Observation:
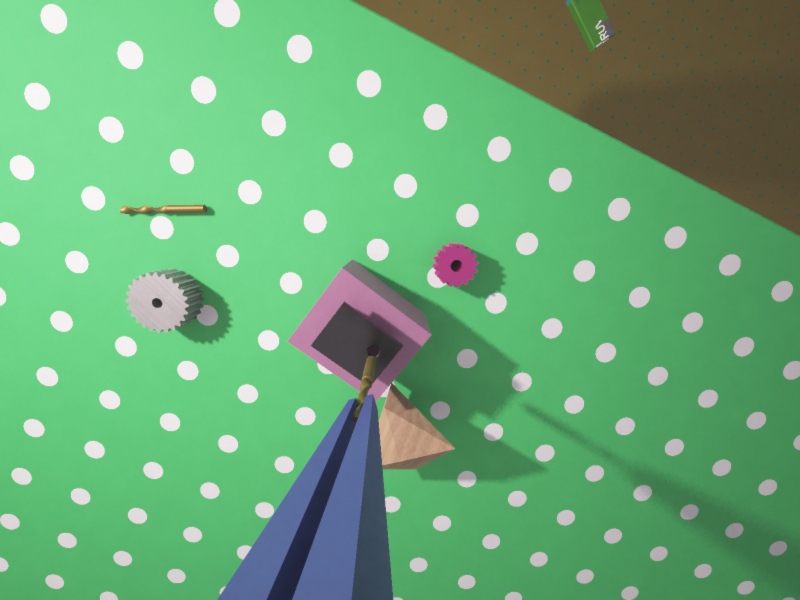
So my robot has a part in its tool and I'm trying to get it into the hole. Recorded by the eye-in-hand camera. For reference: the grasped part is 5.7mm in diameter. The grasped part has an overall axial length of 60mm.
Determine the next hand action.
It's lined up and straight, so push it straight in.
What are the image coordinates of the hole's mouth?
(373, 351)
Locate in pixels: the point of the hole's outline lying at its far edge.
(372, 357)
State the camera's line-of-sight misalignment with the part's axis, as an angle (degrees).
23 deg
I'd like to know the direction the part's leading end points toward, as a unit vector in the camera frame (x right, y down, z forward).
[0.00, -0.22, 0.98]
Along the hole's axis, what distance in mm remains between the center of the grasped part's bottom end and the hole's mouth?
13.2 mm
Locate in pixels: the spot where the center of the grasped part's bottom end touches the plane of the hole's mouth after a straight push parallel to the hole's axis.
(373, 351)
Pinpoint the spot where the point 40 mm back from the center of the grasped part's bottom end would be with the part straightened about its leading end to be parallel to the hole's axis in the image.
(365, 394)
